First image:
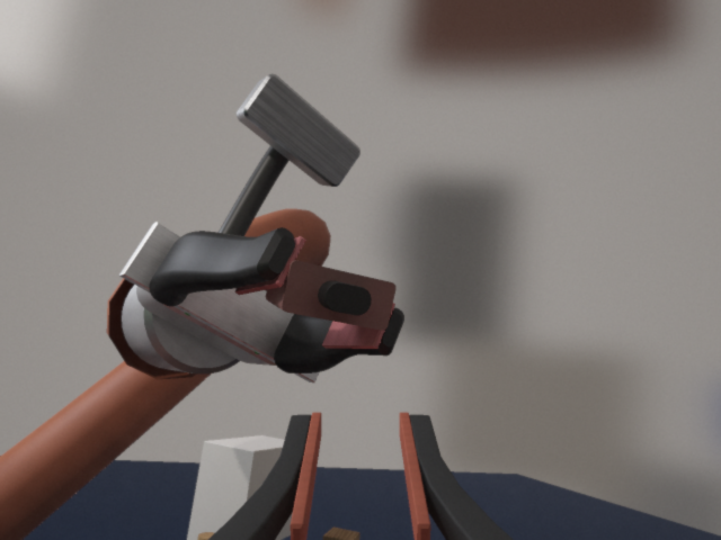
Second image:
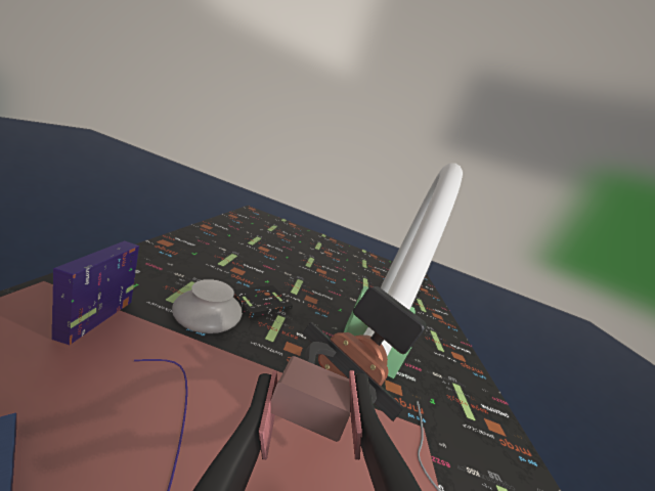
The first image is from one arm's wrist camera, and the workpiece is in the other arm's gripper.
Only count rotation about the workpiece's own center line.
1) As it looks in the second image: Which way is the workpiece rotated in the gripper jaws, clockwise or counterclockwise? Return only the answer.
clockwise
